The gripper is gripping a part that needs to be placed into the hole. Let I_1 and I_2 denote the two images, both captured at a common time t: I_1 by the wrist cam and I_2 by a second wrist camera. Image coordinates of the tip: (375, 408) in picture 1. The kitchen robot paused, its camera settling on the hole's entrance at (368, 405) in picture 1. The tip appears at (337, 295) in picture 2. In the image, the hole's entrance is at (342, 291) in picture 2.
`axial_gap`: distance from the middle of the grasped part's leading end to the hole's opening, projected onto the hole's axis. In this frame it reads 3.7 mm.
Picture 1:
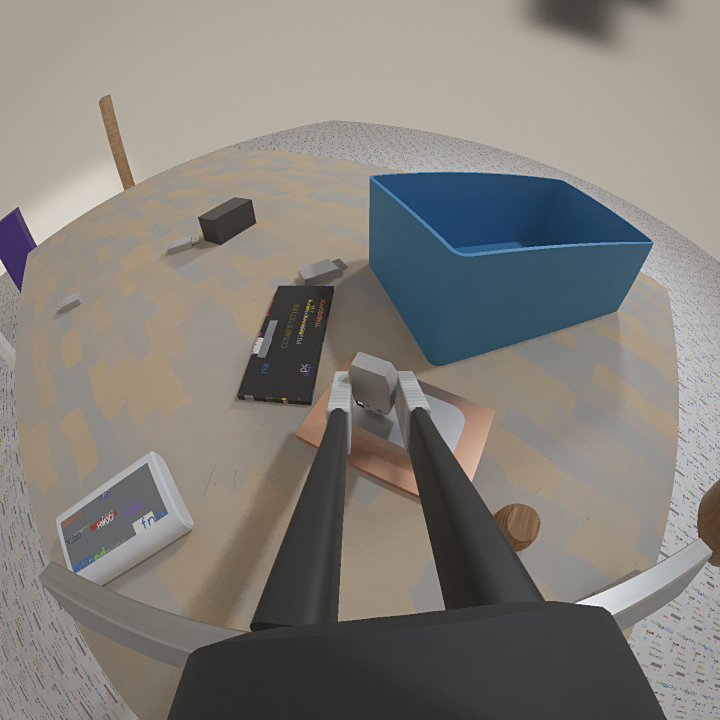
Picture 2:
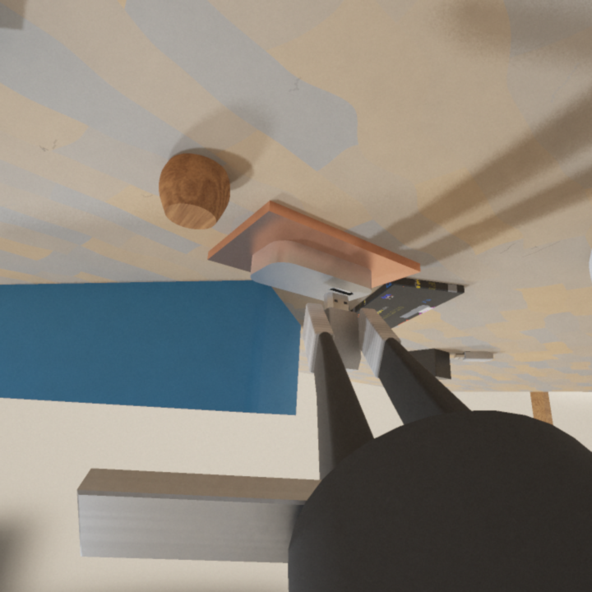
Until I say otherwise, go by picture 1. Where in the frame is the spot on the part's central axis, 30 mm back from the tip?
(372, 374)

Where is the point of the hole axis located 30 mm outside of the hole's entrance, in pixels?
(368, 367)

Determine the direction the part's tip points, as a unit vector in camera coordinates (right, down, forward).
[0.09, 0.58, 0.81]

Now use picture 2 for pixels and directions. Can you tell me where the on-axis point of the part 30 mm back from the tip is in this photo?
(341, 354)

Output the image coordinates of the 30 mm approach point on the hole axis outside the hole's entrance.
(341, 348)

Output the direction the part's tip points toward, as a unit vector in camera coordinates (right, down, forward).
[-0.03, -0.93, 0.37]

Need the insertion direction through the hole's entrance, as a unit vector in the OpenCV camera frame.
[0.06, -0.95, 0.31]

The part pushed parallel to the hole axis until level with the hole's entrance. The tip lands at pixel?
(337, 288)

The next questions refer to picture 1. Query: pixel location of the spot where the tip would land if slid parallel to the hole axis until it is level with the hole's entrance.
(375, 412)

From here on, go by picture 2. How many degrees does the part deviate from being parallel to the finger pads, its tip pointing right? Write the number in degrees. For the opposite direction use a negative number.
-5

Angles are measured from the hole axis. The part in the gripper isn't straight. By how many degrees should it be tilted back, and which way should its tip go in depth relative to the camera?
3°, tip toward the camera

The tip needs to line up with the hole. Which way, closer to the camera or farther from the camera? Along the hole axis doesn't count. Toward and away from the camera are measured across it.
farther

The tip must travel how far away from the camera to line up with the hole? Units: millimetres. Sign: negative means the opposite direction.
4.8

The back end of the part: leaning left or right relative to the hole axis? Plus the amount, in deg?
right, 5 degrees

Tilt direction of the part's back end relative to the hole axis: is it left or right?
right
